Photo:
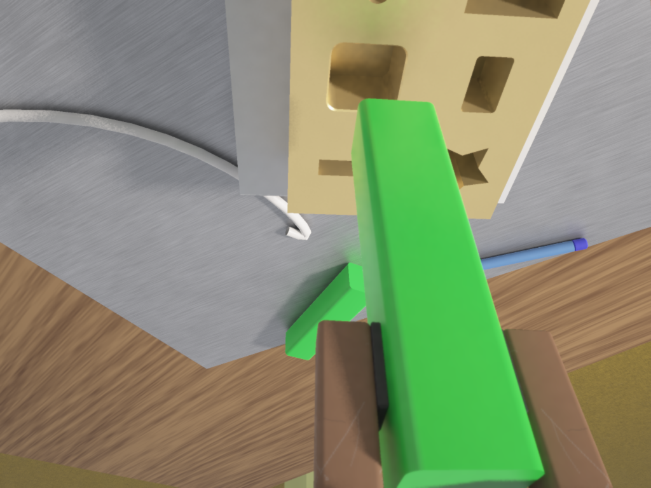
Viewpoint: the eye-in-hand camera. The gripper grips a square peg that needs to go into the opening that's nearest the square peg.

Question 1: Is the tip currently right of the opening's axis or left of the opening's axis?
right
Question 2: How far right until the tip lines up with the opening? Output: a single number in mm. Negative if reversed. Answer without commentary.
-6
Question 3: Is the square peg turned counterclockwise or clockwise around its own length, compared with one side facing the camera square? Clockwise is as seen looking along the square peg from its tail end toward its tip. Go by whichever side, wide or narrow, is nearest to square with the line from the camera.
clockwise
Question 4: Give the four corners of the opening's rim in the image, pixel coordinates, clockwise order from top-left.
(332, 43), (408, 47), (395, 112), (326, 109)
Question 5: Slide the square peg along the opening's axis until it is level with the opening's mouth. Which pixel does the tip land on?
(381, 81)
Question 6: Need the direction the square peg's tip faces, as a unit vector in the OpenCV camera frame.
[-0.03, -0.75, 0.66]
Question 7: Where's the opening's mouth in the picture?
(365, 80)
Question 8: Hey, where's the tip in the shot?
(391, 132)
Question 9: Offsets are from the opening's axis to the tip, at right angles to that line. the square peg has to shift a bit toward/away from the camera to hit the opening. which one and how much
toward, 2 mm
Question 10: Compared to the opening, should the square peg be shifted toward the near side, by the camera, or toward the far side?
Toward the near side, 2 mm.
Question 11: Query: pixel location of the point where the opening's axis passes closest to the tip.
(373, 131)
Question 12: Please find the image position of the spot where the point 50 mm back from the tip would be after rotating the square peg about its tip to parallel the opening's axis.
(412, 246)
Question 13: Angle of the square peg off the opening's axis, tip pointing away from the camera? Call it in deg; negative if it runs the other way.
0.0
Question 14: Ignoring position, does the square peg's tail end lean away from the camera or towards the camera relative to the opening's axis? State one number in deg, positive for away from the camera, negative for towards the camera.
0.0
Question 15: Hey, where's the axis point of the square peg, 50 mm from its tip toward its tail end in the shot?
(412, 246)
